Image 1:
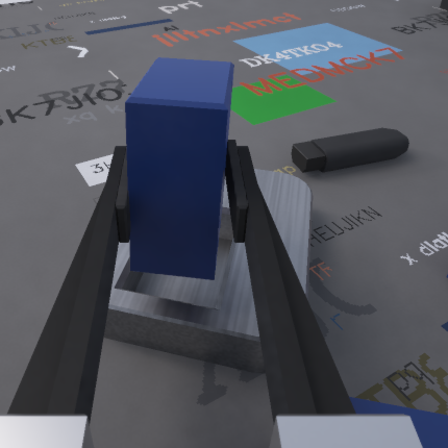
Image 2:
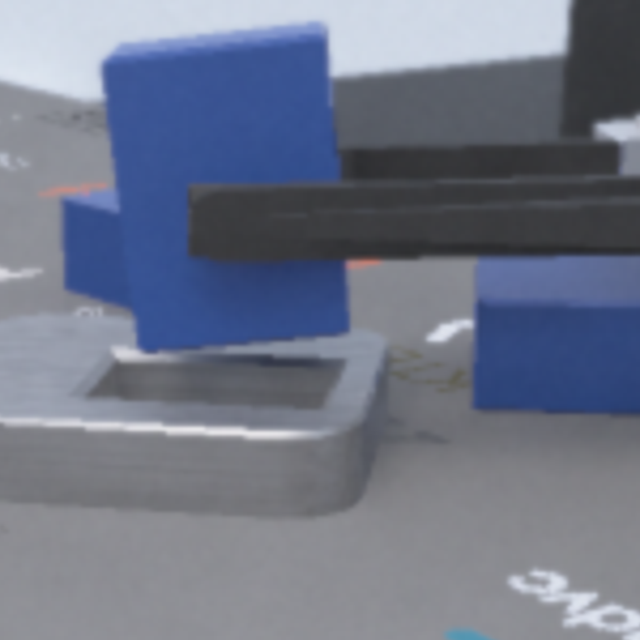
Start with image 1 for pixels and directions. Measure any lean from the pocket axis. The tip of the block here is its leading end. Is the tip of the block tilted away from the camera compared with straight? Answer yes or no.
no

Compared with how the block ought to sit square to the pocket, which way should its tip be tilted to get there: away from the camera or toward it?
Away from the camera

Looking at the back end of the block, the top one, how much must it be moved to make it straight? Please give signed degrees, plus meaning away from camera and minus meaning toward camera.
-6°

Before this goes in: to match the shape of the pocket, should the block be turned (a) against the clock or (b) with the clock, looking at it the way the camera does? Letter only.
b

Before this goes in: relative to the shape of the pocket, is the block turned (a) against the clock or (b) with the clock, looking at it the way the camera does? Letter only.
a

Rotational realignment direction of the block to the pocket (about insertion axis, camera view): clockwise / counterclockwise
clockwise

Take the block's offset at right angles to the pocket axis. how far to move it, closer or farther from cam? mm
farther, 5.6 mm

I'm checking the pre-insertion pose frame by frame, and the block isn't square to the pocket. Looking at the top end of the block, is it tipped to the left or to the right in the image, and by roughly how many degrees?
To the right, about 2°

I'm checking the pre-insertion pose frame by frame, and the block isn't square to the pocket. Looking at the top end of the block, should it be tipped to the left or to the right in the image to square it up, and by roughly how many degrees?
To the left, about 2°

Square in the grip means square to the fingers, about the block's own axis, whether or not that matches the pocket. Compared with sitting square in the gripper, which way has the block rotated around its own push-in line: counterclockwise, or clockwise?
It has rotated clockwise, by 8 degrees.

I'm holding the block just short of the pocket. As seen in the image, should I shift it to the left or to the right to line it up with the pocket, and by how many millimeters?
To the right, 1.2 mm

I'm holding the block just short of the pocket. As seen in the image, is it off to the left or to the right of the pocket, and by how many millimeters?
To the left, 1.2 mm

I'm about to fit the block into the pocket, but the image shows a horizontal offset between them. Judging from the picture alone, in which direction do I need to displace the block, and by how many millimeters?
Right, 1.2 mm.
